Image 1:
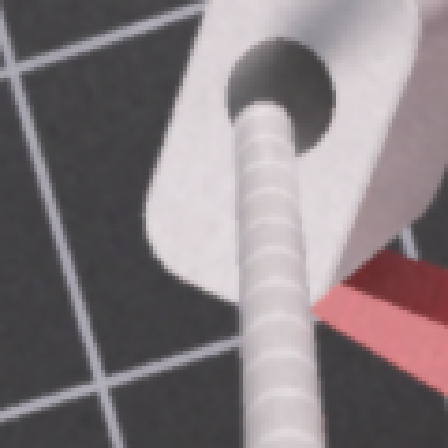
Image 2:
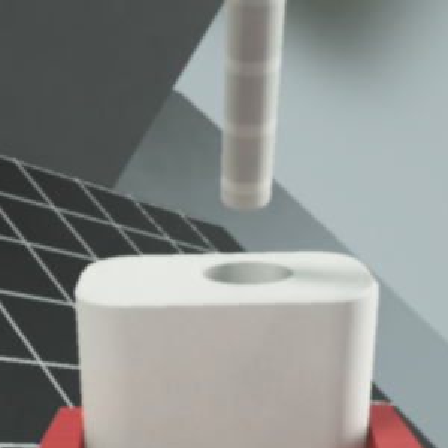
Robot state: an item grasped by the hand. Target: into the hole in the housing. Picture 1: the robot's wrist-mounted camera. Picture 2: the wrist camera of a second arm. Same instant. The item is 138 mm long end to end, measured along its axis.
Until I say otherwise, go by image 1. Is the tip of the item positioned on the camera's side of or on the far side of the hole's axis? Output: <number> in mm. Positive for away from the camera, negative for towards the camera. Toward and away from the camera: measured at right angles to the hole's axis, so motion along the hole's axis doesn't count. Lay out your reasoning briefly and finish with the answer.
Image 1: leading end at [262, 132], hole at [280, 99]
Image 2: leading end at [245, 196], hole at [247, 272]
Let g be the gap along the axis, d the offset away from image 1's camera, and s the offset downward in image 1
s ≈ 1.6 mm
In image 1 it looks 2.6 mm out along the axis: 0.37 g + 0.93 d - 0.01 s = 2.6
In image 2 it looks 8.1 mm out along the axis: 0.97 g + 0.15 d - 0.21 s = 8.1
Solving: g = 8.8 mm, d = -0.7 mm
Final answer: -0.7

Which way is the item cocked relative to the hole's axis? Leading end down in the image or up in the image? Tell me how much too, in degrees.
16° up

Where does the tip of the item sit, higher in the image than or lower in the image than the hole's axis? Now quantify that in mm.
1.6 mm lower

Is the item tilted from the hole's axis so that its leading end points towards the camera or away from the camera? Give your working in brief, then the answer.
Leading end at [262, 132]
50 mm back along its center line: [279, 368]
If it were straight, that would be at [26, 279]
The difference has a component of 156.0 px towards the camera
At about 12.88 px/mm, that's 156.0 / 12.88 = 12.1 mm
Its tail end leans asin(12.1 / 50) = 14° that way, so its leading end points away from the camera
Final answer: away

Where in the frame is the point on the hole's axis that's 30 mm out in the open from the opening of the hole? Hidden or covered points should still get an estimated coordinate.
[157, 172]

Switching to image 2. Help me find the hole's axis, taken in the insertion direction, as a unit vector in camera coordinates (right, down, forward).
[0.04, 0.90, 0.43]

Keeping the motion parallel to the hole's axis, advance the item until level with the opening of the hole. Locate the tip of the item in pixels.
[243, 276]

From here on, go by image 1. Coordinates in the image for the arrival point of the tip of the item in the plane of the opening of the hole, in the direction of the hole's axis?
[295, 112]

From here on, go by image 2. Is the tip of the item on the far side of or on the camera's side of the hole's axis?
camera's side

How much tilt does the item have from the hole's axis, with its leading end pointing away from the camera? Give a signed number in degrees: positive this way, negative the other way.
22

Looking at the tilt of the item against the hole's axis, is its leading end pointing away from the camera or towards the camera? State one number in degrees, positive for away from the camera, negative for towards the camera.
22
